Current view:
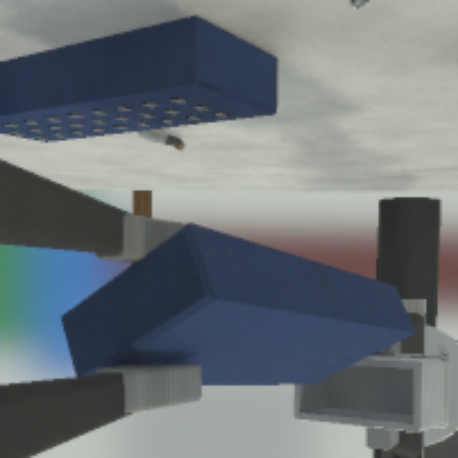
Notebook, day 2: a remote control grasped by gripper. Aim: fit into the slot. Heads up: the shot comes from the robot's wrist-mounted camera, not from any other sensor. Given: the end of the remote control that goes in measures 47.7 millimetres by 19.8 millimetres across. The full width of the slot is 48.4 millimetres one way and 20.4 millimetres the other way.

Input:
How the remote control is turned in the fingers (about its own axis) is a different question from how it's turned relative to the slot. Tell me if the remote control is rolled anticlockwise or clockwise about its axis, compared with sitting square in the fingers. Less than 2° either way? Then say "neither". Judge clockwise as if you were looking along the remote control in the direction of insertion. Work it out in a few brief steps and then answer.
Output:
Across its tip, its midline runs from (345, 317) to (361, 356)
Square in the fingers, that would run from (354, 315) to (352, 358)
So it's rolled about 27° anticlockwise
=> Anticlockwise
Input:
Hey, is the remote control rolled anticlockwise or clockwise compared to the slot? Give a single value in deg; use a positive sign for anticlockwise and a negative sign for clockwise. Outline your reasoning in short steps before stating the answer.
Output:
Across its tip, its midline runs from (345, 317) to (361, 356)
Matched to the slot, that would run from (354, 315) to (352, 358)
So it's rolled about 27° anticlockwise
=> 27
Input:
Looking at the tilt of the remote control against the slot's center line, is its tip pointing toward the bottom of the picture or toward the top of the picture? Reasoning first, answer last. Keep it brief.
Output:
Tip at (353, 337)
50 mm back along its center line: (287, 328)
If it were straight, that would be at (286, 337)
The difference has a component of 8.2 px toward the top of the picture
At about 3.04 px/mm, that's 8.2 / 3.04 = 2.7 mm
Its tail end leans asin(2.7 / 50) = 3° that way, so its tip points toward the bottom of the picture
=> Down
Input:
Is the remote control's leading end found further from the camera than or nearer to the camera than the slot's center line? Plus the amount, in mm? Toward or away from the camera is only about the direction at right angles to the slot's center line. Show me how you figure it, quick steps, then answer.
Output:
Tip at (353, 337), slot at (353, 391)
Gap along the axis ≈ 1.2 mm
Pushed straight in, it lands at (354, 337)
Its miss has a component of 6.5 px nearer to the camera
Scale that way ≈ 2.34 px/mm
Offset = 6.5 / 2.34 = 2.8 mm
=> Nearer, 2.8 mm
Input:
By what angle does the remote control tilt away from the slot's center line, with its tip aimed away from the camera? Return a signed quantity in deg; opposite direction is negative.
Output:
1
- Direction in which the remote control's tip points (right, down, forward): [0.59, 0.08, 0.80]
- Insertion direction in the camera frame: [0.60, 0.03, 0.80]
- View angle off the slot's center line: 26°
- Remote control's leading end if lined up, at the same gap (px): (352, 392)
